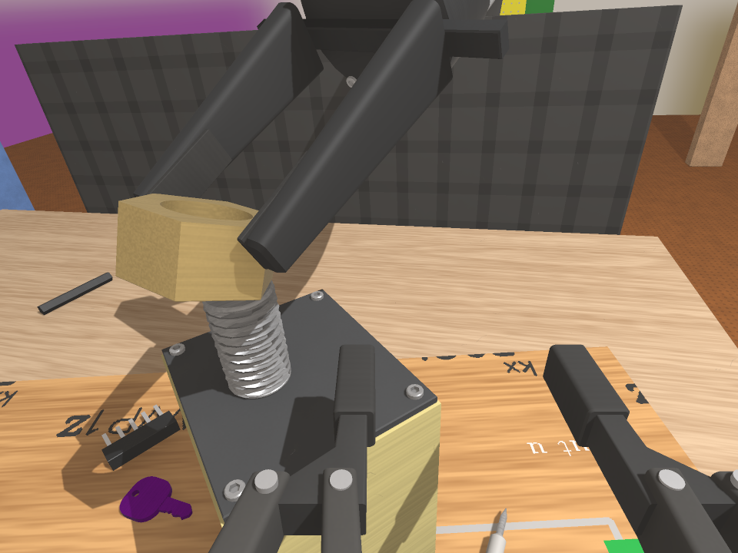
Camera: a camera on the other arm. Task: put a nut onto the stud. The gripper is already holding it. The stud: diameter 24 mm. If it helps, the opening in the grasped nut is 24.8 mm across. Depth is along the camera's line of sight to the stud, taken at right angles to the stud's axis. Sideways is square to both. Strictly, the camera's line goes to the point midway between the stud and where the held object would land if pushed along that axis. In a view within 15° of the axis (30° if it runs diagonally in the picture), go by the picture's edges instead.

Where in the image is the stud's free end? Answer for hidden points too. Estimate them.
(237, 288)
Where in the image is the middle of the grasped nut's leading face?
(201, 277)
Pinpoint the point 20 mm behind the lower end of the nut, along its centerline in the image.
(208, 211)
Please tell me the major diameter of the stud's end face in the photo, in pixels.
69 px
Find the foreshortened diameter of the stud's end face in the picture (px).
33 px
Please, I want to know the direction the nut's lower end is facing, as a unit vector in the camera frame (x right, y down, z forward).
[-0.20, 0.94, 0.27]
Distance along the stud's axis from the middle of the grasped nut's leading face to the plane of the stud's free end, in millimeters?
10.1 mm
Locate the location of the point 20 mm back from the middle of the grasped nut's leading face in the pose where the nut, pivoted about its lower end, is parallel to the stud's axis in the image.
(182, 215)
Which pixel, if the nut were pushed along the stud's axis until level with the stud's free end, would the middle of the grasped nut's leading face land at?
(210, 305)
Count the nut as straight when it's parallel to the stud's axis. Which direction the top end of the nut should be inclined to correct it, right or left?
It should be inclined to the left.
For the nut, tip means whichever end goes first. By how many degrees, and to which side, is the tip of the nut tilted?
19.9° to the left
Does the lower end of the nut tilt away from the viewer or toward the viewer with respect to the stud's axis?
toward
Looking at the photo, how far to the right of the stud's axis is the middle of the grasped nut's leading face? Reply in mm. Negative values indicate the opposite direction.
-9.2
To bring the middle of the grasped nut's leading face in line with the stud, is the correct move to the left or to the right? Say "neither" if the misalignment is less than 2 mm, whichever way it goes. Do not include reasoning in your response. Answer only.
right
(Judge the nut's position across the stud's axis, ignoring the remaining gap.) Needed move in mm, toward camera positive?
-6.1 mm
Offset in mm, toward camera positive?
6.1 mm
